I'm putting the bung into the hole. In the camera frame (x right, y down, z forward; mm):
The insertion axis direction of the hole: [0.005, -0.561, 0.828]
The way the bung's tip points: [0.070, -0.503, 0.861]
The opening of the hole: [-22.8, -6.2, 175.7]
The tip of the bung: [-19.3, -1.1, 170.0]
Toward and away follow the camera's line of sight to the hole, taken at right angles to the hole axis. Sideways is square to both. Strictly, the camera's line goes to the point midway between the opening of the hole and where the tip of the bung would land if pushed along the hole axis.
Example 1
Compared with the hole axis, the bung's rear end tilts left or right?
Left
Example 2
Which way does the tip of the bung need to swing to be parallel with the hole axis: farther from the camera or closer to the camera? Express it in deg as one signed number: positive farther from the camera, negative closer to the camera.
-3
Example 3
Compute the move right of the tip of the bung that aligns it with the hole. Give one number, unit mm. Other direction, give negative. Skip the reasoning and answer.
-3.7
